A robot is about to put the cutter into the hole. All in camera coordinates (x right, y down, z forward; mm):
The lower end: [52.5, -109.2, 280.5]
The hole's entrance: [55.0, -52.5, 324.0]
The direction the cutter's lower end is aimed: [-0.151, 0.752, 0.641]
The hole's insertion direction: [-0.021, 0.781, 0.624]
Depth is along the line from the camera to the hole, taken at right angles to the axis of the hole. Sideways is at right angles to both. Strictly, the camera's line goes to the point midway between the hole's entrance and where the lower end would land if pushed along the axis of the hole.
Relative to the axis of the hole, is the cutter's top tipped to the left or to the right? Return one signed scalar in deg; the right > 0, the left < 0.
+7.7

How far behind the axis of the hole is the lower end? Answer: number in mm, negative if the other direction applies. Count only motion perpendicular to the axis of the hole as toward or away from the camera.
+0.6

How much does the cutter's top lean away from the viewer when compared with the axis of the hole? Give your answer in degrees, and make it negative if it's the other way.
-0.3

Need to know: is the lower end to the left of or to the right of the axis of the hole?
Left
